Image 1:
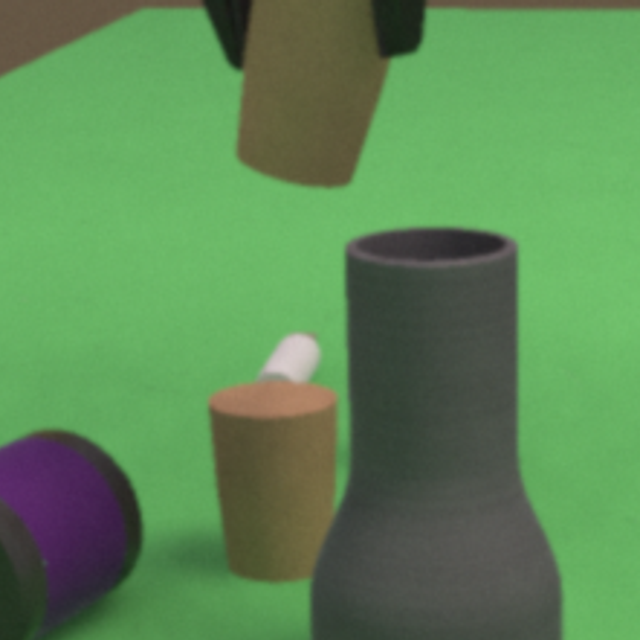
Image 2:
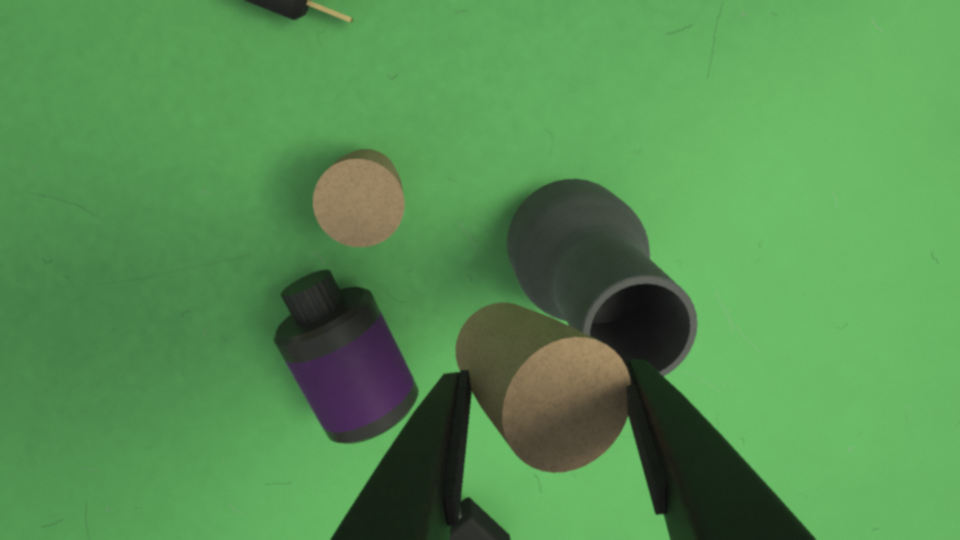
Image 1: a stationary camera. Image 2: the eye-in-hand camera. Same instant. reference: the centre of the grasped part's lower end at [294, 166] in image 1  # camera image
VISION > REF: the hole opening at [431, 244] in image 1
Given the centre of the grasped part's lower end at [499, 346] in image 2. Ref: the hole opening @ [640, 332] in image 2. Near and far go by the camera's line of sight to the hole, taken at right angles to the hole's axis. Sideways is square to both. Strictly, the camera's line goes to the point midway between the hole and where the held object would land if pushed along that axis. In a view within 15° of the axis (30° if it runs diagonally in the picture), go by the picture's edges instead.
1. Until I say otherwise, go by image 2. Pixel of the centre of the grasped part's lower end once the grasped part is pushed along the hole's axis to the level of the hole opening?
[494, 332]

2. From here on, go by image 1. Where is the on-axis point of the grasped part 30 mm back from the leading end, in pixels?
[326, 14]

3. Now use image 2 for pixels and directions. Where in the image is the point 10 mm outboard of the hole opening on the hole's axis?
[652, 347]

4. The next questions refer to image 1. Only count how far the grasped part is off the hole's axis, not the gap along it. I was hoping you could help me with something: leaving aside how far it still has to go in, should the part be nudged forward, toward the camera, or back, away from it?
forward

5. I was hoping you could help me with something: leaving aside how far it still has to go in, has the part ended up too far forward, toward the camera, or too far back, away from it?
back

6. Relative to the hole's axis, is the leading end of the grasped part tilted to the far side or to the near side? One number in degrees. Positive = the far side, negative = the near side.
7

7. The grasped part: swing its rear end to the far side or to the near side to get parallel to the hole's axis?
far side

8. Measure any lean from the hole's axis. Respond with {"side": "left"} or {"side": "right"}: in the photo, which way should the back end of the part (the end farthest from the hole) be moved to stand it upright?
{"side": "left"}

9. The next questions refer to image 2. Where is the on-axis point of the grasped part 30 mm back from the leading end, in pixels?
[549, 389]

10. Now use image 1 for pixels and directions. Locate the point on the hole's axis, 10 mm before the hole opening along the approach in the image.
[430, 190]

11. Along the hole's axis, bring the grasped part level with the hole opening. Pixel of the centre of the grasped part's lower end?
[295, 213]
